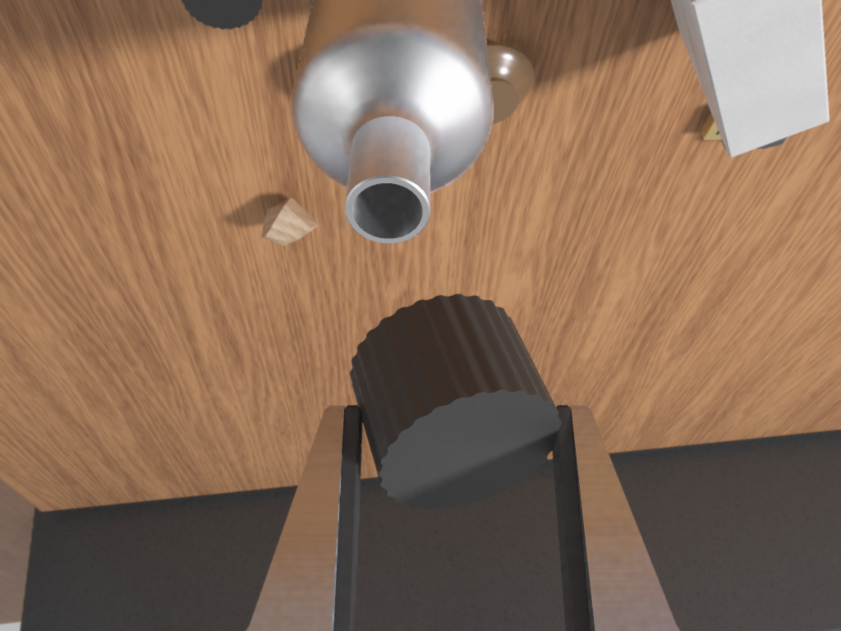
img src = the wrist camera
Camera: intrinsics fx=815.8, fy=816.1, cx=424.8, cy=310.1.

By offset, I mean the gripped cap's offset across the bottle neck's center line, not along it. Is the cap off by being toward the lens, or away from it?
Toward the lens, 10 mm.
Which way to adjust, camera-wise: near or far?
Far.
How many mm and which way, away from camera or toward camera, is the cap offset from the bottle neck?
10 mm toward the camera.
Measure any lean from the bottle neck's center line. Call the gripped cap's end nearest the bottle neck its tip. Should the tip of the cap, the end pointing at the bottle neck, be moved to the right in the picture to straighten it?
Yes
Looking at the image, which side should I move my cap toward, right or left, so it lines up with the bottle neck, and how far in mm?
Left, 7 mm
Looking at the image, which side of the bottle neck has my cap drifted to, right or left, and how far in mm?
Right, 7 mm
